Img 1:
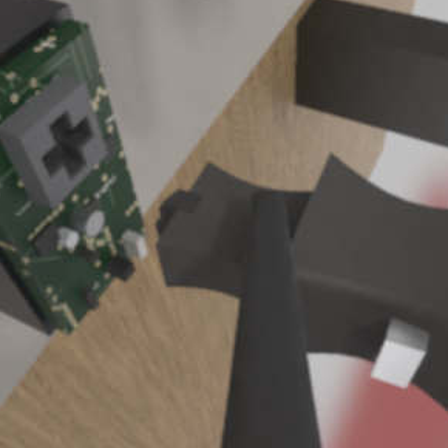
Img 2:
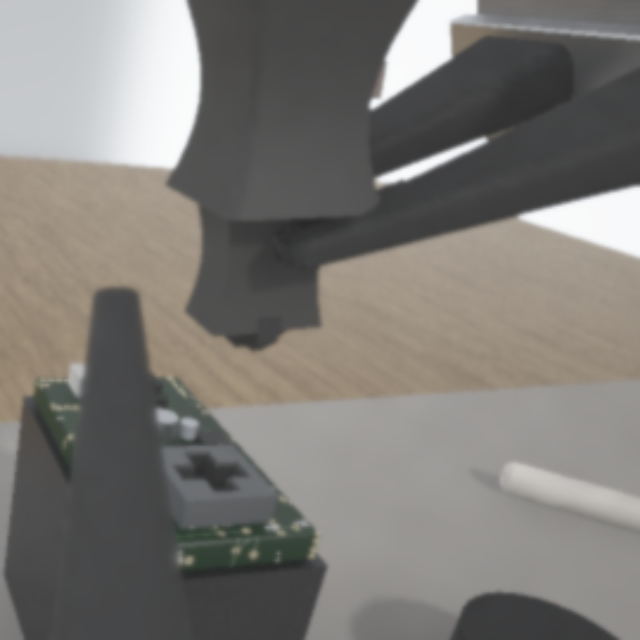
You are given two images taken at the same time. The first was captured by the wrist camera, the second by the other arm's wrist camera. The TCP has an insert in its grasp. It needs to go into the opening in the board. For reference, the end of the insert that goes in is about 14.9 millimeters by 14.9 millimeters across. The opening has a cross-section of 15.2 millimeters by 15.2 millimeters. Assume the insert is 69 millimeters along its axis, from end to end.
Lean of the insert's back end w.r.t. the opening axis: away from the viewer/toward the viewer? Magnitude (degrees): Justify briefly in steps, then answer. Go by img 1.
If it were straight, the insert would be seen about 63° from end-on
It's seen about 67° from end-on
Its back end leans 67 - 63 = 4° away from the viewer, so its tip points toward the viewer
Answer: Away, 4 degrees

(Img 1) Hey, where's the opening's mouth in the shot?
[68, 146]

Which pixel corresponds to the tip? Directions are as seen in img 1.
[163, 216]

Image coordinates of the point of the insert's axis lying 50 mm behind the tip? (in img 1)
[391, 283]

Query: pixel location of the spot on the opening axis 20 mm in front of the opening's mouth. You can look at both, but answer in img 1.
[140, 172]

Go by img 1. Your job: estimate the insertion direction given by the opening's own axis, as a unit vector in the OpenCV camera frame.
[-0.89, -0.35, 0.30]

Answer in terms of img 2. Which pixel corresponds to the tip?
[248, 344]

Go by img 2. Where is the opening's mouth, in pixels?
[211, 470]

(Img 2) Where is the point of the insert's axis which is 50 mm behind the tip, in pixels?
[281, 100]

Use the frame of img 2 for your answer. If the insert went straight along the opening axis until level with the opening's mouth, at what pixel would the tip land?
[222, 458]

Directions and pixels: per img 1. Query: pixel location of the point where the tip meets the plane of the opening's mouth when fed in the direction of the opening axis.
[61, 176]

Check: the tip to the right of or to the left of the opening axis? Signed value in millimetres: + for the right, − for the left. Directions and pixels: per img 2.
+1.7

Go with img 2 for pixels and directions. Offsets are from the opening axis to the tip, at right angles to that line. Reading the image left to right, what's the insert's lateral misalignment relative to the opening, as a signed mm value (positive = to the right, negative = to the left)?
+1.7 mm
